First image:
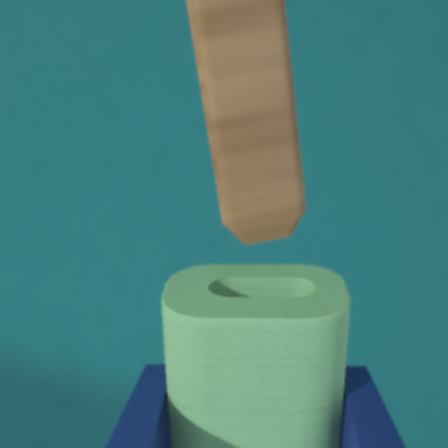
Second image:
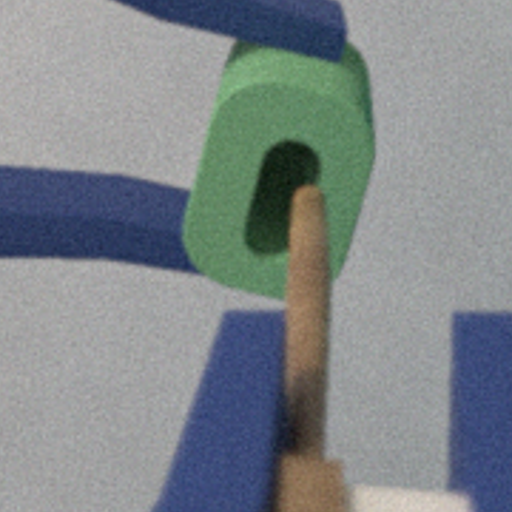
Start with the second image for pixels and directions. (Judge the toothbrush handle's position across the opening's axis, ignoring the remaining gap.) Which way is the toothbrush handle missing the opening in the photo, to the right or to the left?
It's missing it to the right.
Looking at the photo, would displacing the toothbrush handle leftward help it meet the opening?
Yes
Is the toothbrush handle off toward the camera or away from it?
away
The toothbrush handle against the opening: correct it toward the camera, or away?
toward the camera
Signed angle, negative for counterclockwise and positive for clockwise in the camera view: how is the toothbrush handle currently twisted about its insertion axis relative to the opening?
-10°
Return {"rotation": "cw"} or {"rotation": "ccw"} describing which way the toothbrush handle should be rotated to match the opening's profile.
{"rotation": "cw"}
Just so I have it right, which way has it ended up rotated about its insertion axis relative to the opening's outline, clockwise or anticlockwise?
Anticlockwise
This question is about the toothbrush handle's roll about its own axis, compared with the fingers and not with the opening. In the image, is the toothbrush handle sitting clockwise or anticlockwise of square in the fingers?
clockwise
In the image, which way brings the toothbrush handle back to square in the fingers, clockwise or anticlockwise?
anticlockwise
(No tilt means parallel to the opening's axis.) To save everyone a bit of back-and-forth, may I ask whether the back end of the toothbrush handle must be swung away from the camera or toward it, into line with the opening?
Away
